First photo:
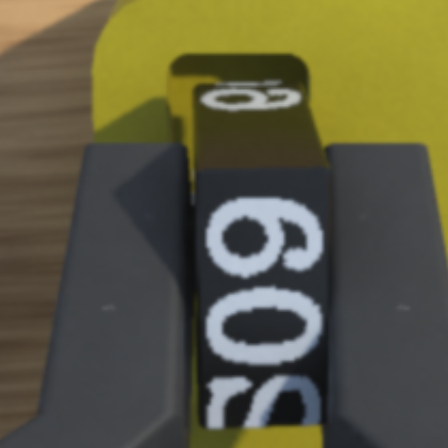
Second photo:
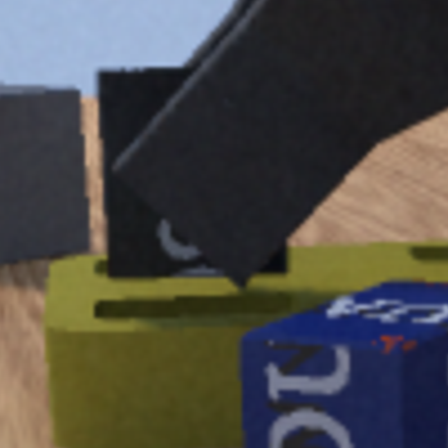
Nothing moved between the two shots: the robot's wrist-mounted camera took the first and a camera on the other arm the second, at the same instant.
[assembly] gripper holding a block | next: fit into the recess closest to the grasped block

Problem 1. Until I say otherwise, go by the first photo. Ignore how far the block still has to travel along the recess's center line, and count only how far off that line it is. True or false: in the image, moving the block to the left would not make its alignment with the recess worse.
True

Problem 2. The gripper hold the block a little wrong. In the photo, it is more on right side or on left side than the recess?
Right side

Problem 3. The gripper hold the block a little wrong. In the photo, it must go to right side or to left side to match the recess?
Left side

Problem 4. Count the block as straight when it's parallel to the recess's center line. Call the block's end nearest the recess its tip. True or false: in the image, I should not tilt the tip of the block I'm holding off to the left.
True

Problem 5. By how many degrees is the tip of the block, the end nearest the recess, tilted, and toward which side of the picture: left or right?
3° to the left
